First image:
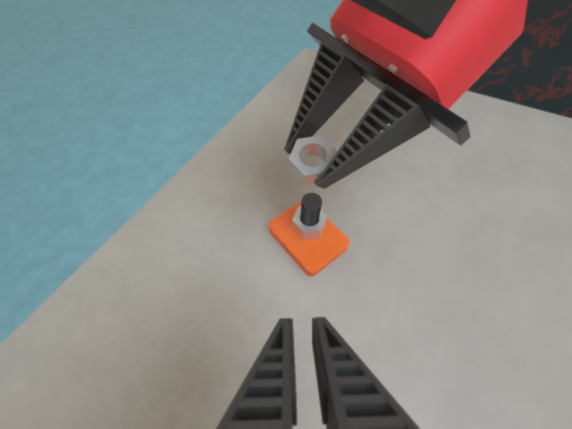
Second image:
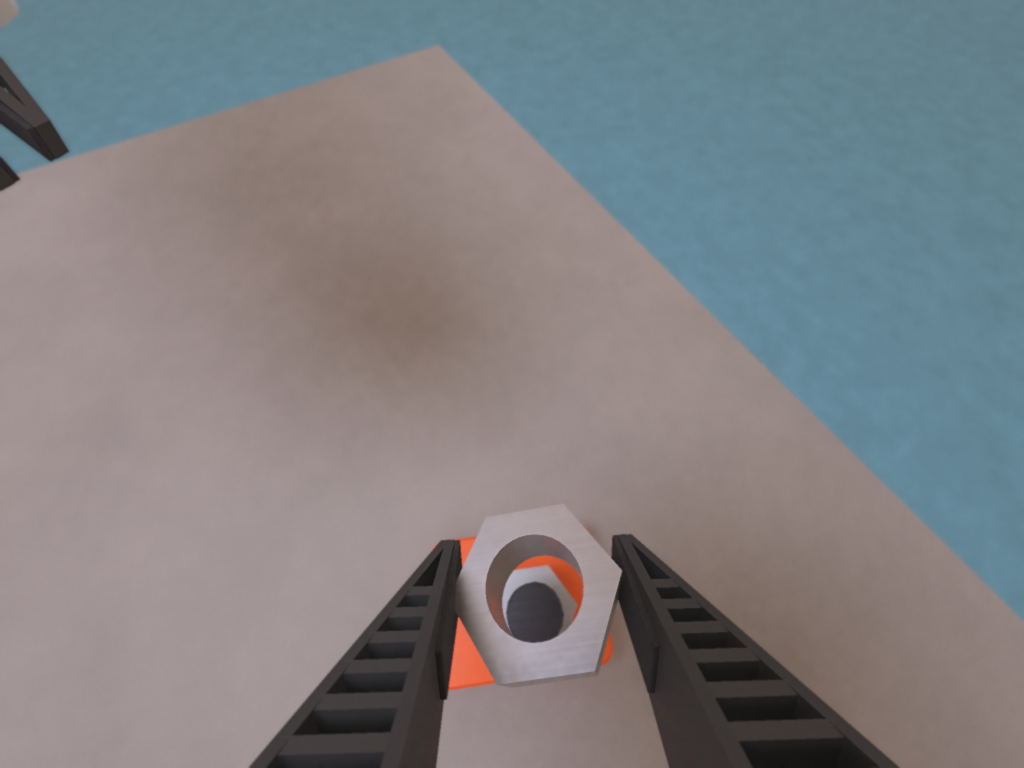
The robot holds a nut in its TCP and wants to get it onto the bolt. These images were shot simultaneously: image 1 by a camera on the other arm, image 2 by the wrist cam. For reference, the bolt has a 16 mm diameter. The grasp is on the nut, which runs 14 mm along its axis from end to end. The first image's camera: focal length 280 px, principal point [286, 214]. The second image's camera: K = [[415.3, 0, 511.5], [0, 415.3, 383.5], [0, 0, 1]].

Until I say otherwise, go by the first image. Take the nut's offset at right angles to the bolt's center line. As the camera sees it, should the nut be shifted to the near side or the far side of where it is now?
the far side
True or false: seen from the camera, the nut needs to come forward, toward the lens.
False
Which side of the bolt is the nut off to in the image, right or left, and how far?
Left, 2.9 mm
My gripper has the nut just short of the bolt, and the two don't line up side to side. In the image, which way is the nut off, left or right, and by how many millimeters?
Left, 2.9 mm
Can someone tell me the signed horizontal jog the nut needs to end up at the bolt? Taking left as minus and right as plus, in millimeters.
+2.9 mm
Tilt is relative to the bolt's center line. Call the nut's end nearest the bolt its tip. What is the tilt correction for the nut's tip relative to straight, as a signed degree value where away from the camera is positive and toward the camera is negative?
-14.5°
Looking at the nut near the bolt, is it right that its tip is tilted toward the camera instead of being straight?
No
